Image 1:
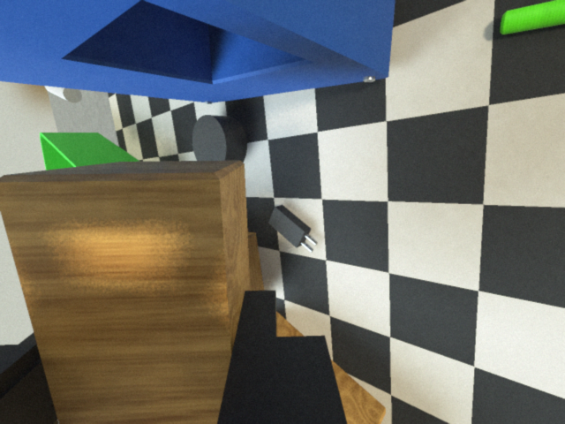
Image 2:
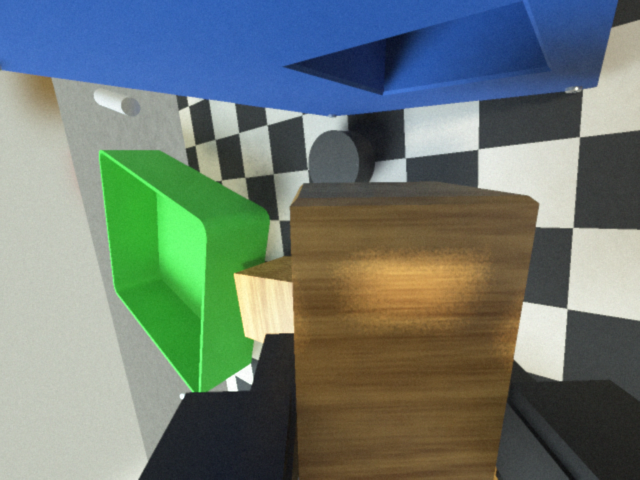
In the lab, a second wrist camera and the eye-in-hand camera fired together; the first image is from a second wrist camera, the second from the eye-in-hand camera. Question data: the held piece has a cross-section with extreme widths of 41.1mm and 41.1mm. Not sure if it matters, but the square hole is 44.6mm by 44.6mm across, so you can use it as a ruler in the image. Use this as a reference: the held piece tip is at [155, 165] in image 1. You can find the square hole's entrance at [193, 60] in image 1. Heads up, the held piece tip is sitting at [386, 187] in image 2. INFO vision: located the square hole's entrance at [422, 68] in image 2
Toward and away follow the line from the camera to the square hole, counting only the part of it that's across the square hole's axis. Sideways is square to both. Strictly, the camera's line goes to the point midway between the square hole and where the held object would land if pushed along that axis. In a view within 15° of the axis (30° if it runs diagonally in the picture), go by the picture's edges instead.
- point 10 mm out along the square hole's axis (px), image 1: [196, 101]
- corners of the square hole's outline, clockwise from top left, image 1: [66, 58], [145, 4], [310, 62], [212, 83]
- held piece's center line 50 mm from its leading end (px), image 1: [176, 332]
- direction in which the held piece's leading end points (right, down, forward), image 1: [-0.01, -0.97, -0.24]
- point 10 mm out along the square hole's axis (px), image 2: [419, 114]
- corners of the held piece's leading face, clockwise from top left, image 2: [303, 182], [436, 181], [528, 195], [297, 198]
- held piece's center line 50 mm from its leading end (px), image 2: [378, 376]
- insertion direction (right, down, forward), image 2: [-0.01, -0.96, -0.27]
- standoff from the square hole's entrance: 26.6 mm
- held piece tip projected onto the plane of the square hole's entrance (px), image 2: [392, 56]
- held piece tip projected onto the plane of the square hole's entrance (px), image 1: [139, 49]

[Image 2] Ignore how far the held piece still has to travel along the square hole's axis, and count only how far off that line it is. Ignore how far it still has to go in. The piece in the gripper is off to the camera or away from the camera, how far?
To the camera, 11.7 mm.

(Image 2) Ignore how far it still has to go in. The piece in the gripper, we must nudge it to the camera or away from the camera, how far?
Away from the camera, 11.7 mm.

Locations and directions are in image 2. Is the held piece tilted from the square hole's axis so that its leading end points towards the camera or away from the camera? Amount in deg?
away, 1°

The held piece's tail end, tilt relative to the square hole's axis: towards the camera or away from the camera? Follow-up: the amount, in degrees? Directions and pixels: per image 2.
towards, 1°
